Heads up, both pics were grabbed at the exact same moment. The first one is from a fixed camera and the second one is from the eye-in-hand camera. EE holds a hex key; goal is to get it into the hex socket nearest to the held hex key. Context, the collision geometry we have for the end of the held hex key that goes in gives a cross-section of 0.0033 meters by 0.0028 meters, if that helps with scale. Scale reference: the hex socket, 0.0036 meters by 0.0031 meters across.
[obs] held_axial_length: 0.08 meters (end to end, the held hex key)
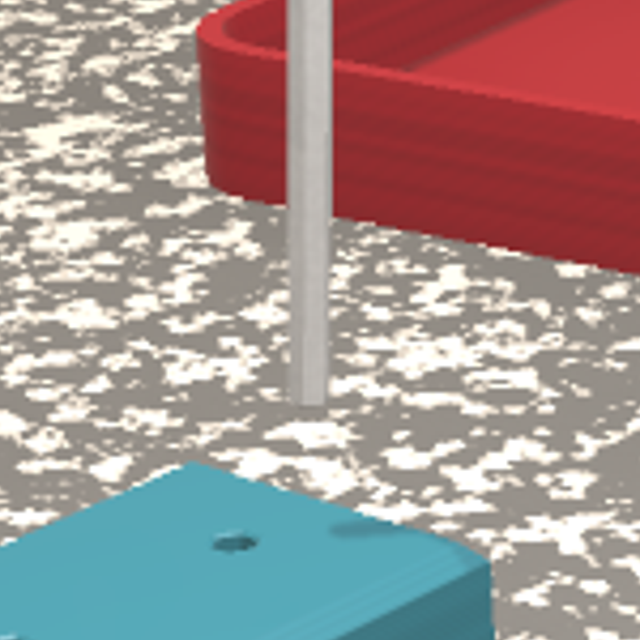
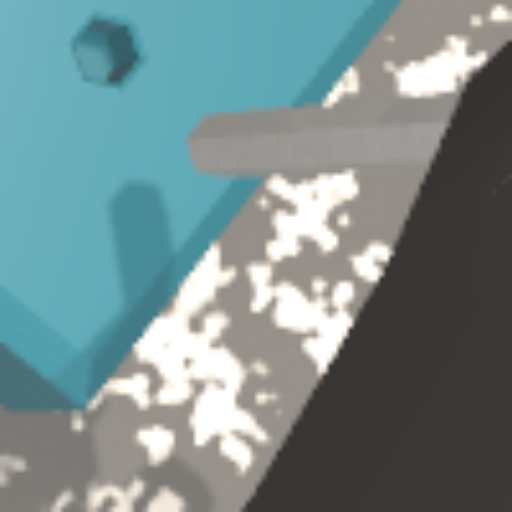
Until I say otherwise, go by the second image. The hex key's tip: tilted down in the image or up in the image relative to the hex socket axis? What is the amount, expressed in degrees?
4.5° up

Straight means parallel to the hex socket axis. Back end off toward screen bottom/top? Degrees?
Toward screen bottom, 4.5°

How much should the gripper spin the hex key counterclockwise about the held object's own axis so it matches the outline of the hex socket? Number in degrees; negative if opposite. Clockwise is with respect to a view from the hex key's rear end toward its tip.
0.0

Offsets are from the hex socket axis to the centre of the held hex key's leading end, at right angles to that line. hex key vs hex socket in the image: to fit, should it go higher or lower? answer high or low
high

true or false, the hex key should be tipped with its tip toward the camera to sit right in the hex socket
false

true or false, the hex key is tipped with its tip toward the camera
true
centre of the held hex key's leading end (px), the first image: [308, 401]
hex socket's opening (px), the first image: [234, 541]
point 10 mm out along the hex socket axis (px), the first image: [225, 413]
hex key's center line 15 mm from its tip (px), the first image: [309, 199]
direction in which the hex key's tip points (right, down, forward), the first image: [-0.02, 0.93, 0.38]
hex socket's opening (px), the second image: [109, 50]
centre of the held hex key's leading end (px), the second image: [214, 146]
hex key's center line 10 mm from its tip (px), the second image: [310, 140]
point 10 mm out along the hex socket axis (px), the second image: [178, 26]
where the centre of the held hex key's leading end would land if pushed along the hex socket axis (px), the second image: [142, 163]
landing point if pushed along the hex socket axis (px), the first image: [316, 529]

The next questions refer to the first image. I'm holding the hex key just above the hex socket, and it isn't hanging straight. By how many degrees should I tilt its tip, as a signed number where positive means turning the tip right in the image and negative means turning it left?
3.7°

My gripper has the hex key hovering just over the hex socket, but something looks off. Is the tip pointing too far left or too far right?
Too far left.

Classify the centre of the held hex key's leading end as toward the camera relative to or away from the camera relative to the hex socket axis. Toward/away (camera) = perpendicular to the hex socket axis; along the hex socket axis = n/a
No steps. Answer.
away

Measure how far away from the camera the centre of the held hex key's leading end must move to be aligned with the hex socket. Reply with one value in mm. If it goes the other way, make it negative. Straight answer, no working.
-1.3
